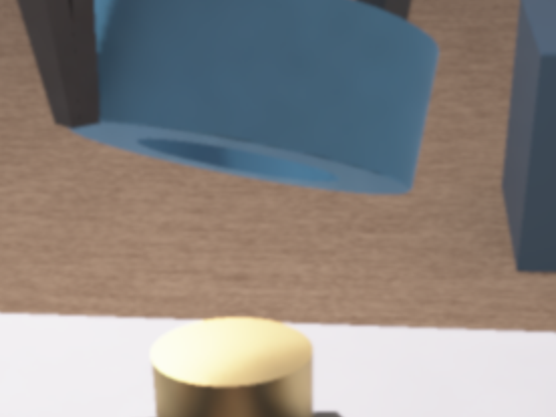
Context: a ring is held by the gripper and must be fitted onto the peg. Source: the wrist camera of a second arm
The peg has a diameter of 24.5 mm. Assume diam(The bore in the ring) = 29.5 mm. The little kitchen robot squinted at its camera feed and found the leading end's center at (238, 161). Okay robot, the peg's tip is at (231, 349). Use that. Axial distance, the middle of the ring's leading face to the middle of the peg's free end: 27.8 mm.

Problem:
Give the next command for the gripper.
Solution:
Tilt the ring's tail end 13° left and 20° towards the camera, pivoting on its leading end. Move the ring 2 mm left and 4 mm towards the camera. Then slide it straight on.

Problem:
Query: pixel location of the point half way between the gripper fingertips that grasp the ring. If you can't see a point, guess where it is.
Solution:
(243, 91)

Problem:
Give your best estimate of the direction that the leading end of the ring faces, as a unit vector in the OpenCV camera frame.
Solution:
[-0.18, 0.98, 0.09]

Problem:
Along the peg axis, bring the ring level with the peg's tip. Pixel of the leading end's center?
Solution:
(244, 339)
